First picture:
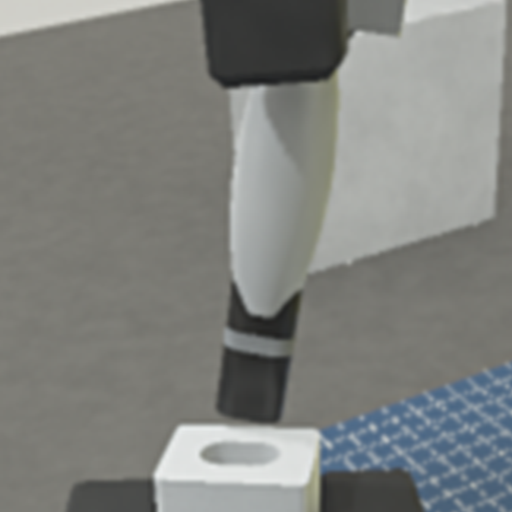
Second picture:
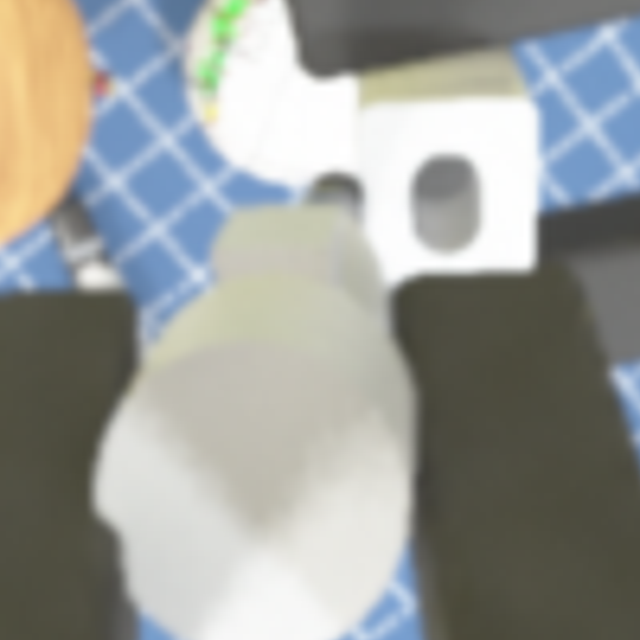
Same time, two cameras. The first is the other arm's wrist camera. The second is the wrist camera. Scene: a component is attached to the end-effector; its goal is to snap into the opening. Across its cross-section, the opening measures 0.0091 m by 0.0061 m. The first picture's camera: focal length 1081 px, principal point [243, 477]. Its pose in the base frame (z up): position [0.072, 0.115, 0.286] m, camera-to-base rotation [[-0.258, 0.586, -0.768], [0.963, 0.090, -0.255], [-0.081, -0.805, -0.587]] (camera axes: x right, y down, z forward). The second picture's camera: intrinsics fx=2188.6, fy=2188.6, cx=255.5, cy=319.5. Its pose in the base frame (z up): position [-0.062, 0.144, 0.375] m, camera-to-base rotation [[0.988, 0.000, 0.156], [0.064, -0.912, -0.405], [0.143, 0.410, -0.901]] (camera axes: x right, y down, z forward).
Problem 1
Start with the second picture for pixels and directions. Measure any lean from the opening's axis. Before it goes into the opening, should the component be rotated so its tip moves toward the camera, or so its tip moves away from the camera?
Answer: It should be rotated so its tip moves toward the camera.
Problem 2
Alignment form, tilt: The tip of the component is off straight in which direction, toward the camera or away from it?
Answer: The tip is off straight by 10° away from the camera.
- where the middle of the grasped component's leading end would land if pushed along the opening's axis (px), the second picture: [336, 212]
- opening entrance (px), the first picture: [239, 453]
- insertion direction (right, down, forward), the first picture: [0.04, 0.89, 0.46]
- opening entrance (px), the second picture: [447, 204]
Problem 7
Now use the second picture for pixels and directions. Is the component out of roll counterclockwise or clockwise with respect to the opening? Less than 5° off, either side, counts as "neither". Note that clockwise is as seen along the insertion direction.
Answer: neither
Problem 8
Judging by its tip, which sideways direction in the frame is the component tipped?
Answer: Right
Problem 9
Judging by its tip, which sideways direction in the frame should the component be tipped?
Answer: Left
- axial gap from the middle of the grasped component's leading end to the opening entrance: 0.8 mm
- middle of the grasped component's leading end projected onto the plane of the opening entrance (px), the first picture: [248, 420]
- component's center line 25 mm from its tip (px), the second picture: [314, 293]
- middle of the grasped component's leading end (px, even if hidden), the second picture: [337, 216]
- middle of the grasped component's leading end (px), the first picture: [248, 414]
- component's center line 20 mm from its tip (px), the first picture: [273, 244]
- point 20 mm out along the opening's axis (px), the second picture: [466, 306]
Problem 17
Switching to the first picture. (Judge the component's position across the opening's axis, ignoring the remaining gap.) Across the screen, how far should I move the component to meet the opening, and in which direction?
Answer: 1.2 mm to the left
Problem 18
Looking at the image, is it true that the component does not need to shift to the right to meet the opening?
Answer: Yes
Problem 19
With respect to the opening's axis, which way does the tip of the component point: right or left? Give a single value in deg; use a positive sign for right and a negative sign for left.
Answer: -10
